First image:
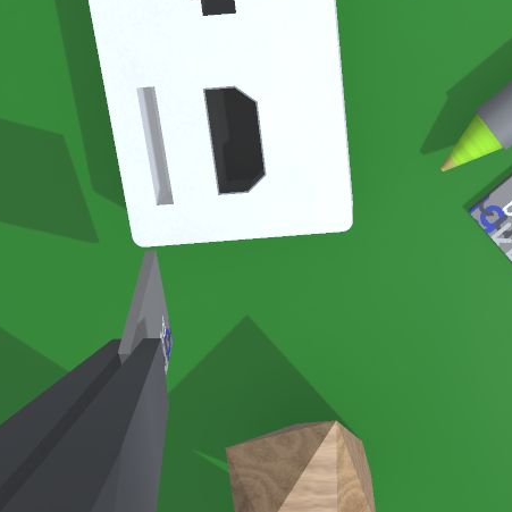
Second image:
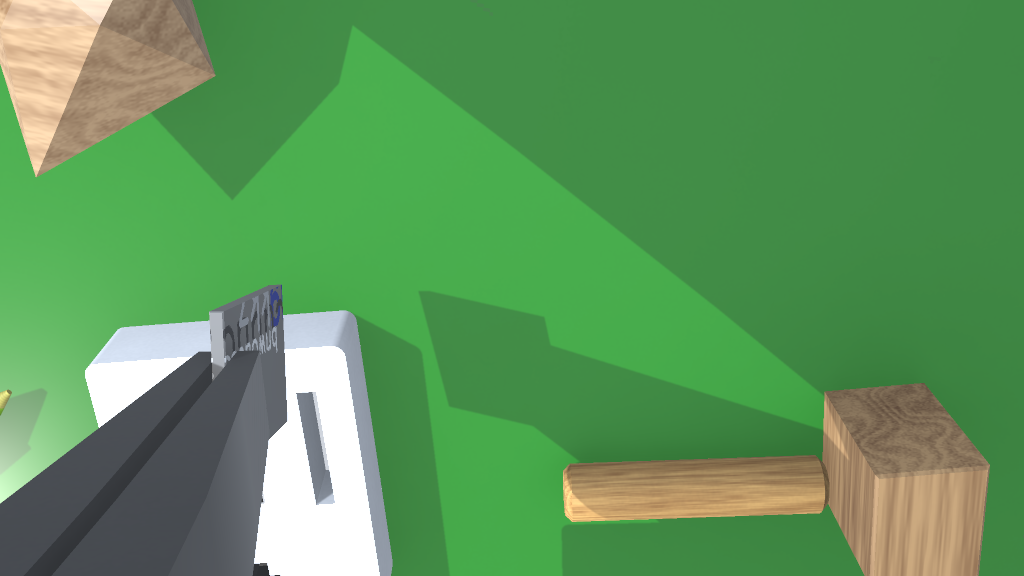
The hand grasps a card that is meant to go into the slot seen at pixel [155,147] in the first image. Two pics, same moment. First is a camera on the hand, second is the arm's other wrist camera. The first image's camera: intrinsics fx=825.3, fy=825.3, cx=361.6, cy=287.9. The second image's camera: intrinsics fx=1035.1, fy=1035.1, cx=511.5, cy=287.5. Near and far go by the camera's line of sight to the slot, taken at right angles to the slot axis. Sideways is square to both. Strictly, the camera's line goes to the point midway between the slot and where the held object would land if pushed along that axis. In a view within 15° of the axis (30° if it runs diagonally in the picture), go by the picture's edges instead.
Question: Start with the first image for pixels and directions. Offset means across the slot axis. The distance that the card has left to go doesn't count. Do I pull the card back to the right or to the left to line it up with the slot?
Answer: left
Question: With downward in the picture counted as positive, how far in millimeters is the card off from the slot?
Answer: +28.9 mm
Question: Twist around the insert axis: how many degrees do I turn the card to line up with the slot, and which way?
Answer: 3°, counterclockwise
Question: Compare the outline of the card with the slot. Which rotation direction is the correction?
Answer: Counterclockwise
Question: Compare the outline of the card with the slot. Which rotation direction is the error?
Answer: Clockwise
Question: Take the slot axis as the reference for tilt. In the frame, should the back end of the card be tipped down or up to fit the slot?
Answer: up
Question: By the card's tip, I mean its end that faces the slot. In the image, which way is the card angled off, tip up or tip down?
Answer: Tip up
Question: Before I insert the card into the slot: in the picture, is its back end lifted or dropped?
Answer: Dropped
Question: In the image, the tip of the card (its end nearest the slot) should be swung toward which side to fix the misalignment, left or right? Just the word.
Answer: right
